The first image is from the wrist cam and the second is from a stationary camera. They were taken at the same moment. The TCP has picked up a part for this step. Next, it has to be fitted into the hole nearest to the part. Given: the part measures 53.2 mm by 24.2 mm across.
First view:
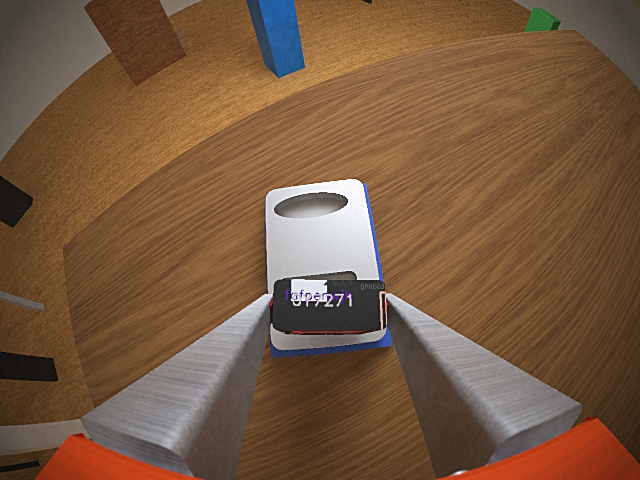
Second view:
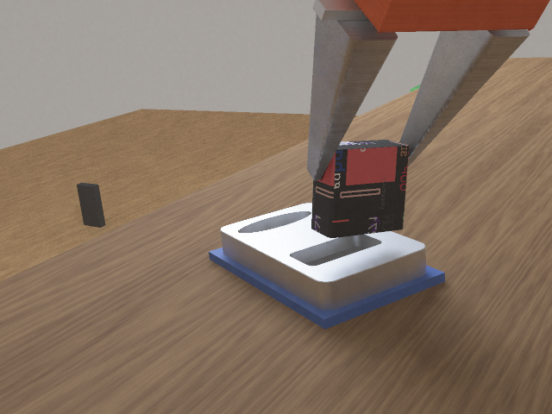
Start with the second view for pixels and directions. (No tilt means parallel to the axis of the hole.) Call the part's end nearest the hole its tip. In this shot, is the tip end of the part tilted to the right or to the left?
It's tilted to the left.
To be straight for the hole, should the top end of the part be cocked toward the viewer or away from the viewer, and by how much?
Toward the viewer, 4.5°
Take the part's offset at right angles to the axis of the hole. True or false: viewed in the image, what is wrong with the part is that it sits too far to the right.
True
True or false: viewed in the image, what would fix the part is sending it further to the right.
False
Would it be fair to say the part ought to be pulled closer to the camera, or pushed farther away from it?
pushed
